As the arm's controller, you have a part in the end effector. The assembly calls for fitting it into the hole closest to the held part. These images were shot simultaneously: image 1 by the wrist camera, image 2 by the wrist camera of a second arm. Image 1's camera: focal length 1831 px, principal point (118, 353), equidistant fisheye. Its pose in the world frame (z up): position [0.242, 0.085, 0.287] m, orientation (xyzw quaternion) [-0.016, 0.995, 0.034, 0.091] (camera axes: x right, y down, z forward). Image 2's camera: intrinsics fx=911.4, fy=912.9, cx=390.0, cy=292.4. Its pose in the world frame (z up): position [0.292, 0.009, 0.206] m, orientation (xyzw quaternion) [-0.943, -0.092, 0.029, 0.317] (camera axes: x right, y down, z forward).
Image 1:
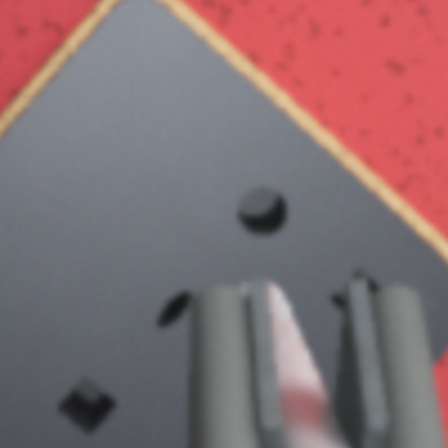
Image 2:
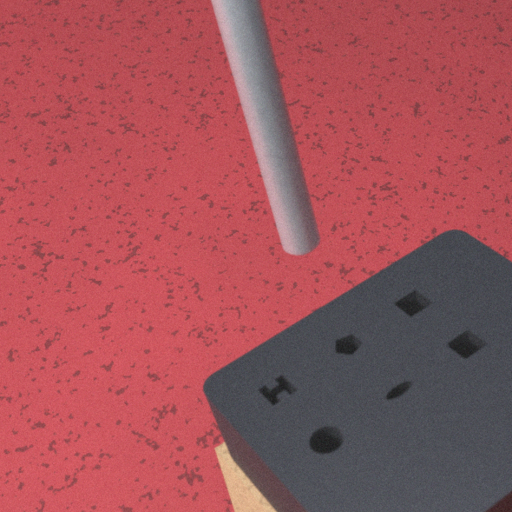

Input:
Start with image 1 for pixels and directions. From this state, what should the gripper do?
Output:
Shift the part 3.7 mm right and 3.6 mm up in the image. Then slide it straight in.
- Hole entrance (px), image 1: (262, 211)
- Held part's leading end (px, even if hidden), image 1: (256, 306)
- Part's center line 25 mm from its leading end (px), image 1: (276, 362)
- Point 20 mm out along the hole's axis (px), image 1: (275, 237)
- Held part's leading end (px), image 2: (302, 246)
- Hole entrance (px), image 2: (326, 439)
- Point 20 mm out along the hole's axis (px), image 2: (303, 362)
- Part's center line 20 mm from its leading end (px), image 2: (271, 132)
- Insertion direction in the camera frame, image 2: [0.14, 0.74, 0.66]
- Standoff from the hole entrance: 41.9 mm
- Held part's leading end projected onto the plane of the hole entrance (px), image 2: (350, 425)
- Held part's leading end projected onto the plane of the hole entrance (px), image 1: (233, 239)
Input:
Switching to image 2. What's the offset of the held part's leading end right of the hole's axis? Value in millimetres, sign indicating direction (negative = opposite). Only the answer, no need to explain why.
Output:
+4.9
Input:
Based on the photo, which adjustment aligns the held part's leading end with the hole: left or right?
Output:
Left
